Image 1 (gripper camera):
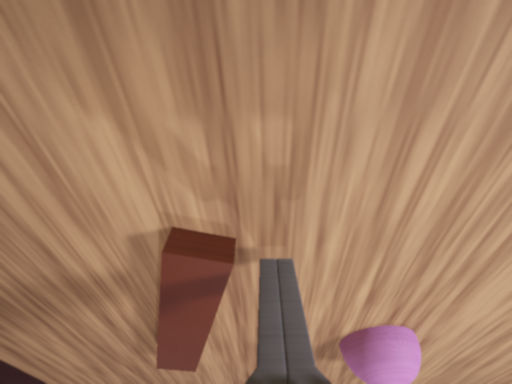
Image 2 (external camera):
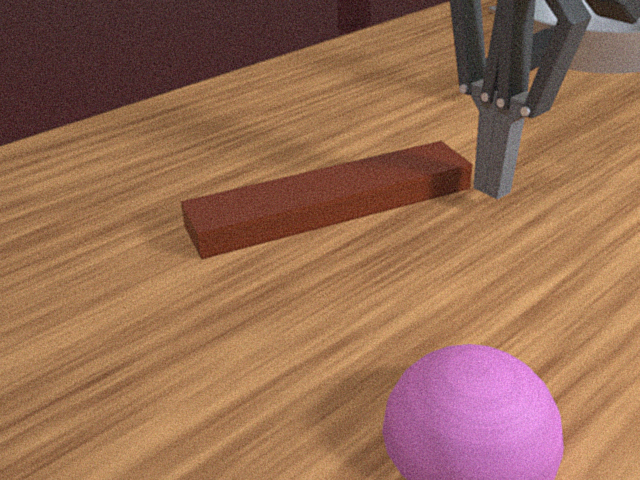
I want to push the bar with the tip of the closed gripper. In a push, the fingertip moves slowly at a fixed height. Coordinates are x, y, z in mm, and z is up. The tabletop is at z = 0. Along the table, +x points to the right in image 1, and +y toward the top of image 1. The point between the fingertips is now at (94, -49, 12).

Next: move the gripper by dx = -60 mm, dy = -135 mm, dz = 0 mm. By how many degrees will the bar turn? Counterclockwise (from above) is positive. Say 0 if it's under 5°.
0
